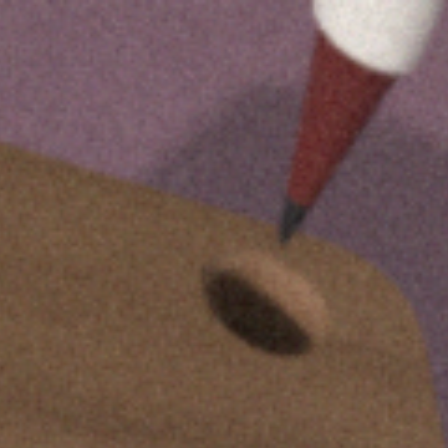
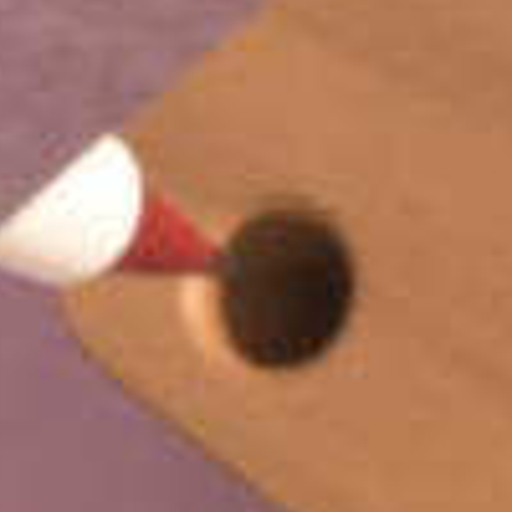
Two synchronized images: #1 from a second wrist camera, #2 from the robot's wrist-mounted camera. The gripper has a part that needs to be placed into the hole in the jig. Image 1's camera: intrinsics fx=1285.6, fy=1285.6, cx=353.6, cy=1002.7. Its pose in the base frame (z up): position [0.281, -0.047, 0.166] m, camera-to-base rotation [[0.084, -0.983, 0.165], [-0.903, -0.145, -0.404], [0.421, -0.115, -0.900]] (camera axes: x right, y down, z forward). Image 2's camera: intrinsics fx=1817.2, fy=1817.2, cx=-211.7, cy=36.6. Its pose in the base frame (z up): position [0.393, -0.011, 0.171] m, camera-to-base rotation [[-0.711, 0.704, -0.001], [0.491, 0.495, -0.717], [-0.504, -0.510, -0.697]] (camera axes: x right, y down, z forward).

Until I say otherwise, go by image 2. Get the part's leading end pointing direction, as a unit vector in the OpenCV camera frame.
[0.66, 0.29, 0.70]
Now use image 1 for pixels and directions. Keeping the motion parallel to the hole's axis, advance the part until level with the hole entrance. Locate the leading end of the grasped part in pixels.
(257, 301)
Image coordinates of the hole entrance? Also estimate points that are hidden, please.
(266, 302)
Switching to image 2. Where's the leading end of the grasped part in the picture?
(232, 270)
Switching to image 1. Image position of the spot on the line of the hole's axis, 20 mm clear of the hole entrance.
(336, 132)
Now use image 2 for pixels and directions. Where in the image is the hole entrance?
(268, 286)
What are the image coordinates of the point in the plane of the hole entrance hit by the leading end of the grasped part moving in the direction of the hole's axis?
(279, 290)
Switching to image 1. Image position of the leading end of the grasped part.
(282, 242)
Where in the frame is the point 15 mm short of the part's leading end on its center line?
(337, 105)
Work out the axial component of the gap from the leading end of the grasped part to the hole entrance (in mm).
7.5
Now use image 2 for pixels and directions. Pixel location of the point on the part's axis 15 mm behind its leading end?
(125, 227)
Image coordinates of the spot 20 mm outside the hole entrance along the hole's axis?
(133, 230)
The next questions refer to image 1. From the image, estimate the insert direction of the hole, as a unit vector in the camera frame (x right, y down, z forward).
[-0.40, 0.37, 0.84]
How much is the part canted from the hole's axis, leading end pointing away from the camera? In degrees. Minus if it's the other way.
0
